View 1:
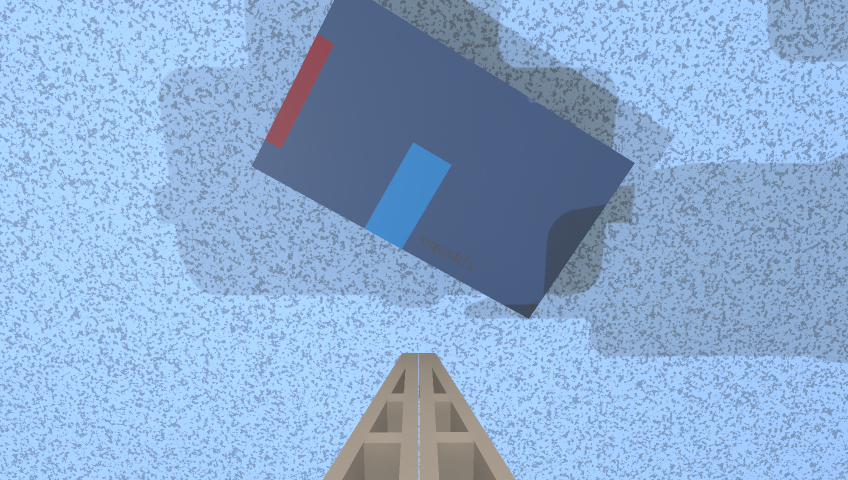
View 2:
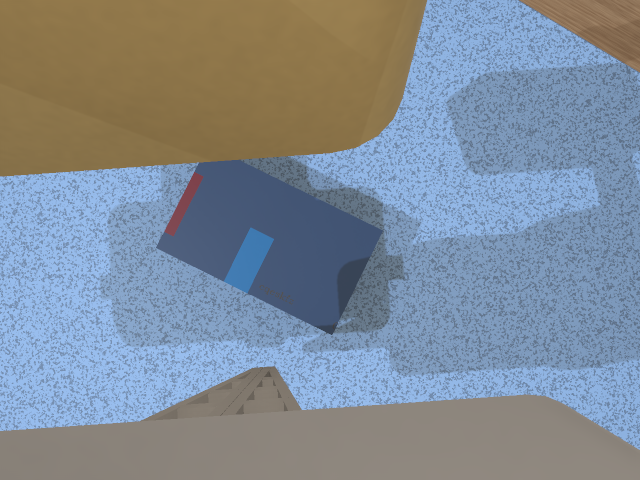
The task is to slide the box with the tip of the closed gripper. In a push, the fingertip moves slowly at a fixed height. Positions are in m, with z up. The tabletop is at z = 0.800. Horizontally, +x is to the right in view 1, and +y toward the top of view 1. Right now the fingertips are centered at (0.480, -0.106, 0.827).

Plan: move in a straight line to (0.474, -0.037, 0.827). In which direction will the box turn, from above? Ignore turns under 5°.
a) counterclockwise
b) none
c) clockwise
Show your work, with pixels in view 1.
The push goes from (418, 359) to (394, 109).
In view 1, it goes mostly up.
The center of mass is at (441, 157). Projected to the push's height, it's at (443, 162).
The push's line passes left of the center of mass.
Pushing up, left of the center of mass, turns it clockwise.
Answer: c

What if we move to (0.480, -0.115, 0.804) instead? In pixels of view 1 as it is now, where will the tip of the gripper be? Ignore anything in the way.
(418, 350)

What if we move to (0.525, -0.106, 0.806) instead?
(557, 327)

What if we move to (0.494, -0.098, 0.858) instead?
(480, 396)

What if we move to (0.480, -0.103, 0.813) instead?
(418, 328)

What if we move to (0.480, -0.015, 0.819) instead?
(417, 18)
